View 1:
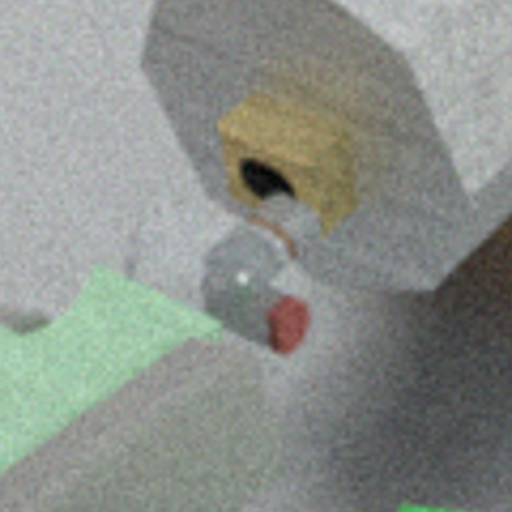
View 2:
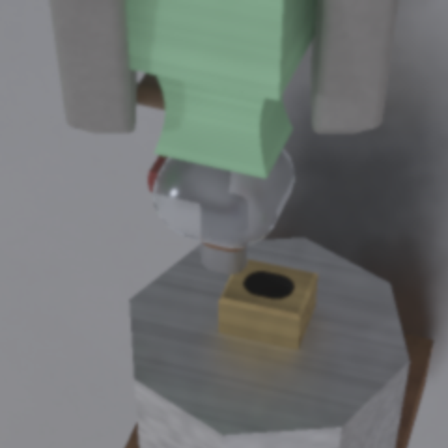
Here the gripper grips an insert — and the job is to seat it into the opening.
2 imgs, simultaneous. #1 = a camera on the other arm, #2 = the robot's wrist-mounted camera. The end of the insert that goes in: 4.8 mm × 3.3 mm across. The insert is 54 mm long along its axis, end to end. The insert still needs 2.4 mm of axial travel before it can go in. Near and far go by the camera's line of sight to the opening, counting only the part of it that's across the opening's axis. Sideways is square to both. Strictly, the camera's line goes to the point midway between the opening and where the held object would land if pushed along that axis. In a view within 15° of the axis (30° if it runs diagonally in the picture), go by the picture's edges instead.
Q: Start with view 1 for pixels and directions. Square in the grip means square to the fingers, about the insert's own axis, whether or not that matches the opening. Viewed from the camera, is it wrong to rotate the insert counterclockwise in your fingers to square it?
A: No
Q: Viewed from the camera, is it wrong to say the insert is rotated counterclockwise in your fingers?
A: Yes
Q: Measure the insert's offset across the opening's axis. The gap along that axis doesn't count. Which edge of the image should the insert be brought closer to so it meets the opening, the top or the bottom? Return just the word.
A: top
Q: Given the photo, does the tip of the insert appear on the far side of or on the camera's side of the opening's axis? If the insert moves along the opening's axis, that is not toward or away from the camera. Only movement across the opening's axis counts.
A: Camera's side
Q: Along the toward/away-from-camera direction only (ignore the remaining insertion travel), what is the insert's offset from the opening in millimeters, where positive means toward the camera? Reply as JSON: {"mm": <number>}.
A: {"mm": 4}
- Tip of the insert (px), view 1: (296, 215)
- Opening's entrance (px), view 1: (267, 183)
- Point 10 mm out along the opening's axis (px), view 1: (180, 259)
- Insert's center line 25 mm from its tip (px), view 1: (67, 420)
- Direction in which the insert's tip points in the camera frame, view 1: [0.55, -0.61, 0.58]
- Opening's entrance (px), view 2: (268, 285)
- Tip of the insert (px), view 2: (224, 262)
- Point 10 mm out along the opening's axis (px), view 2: (271, 208)
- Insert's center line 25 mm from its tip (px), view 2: (224, 43)
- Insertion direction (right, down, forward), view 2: [0.00, 0.61, 0.79]
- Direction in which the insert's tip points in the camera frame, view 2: [0.00, 0.61, 0.79]
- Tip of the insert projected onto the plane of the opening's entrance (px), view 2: (224, 279)
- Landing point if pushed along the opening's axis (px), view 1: (316, 197)
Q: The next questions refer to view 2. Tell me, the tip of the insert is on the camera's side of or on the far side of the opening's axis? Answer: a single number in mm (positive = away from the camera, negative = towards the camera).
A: 1
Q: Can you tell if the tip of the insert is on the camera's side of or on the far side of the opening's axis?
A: Far side
